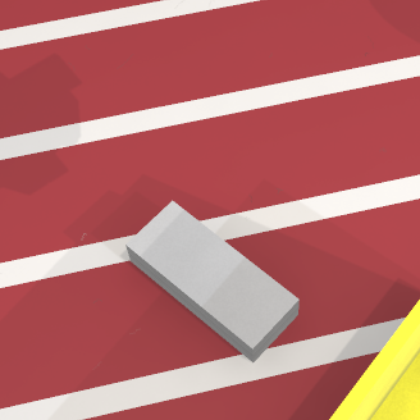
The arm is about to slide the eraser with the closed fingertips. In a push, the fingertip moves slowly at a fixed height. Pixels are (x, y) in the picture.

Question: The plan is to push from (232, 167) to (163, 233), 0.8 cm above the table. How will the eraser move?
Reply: It slides, and turns counterclockwise by about 30° (seen from above).
